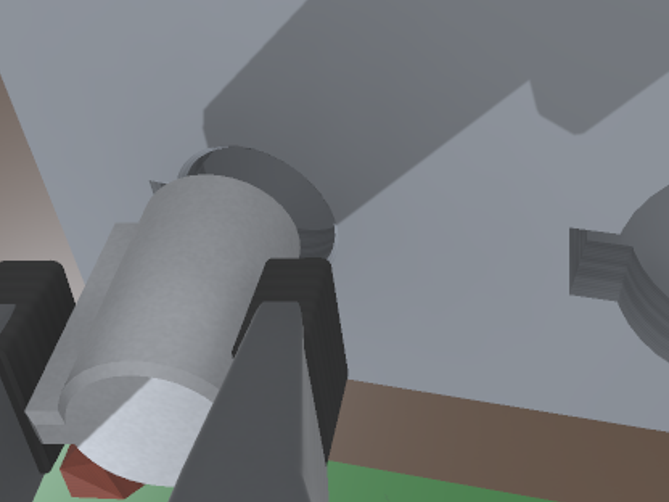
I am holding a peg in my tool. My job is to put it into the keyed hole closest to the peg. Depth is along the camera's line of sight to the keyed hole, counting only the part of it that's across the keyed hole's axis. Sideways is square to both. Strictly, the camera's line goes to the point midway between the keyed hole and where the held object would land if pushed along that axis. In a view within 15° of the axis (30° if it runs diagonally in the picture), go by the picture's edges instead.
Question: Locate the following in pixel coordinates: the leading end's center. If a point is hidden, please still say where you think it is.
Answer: [224, 233]
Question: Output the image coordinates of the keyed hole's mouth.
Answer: [256, 218]
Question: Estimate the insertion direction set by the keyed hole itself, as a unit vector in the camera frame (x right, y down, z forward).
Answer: [0.23, -0.66, 0.71]
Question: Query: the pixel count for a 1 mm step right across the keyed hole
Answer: 6.7
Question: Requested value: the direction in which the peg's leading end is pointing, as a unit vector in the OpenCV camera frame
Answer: [0.00, -0.68, 0.73]
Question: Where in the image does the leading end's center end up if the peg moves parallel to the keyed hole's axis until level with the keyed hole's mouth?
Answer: [239, 211]
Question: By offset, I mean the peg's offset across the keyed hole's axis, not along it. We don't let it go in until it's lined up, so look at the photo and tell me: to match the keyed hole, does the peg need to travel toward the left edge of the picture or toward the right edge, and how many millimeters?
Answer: Toward the right edge, 2.7 mm
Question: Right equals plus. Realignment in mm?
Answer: 2.7 mm
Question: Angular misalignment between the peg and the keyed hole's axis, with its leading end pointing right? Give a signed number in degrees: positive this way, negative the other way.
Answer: -10
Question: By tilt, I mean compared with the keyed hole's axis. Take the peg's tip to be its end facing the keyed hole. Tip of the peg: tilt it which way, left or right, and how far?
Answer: 10° to the right
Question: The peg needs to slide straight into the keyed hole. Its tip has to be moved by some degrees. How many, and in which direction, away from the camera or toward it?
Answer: 8 degrees, toward the camera.
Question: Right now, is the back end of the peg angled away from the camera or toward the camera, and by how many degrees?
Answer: Toward the camera, 8 degrees
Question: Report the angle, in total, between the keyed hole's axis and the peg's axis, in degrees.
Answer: 13
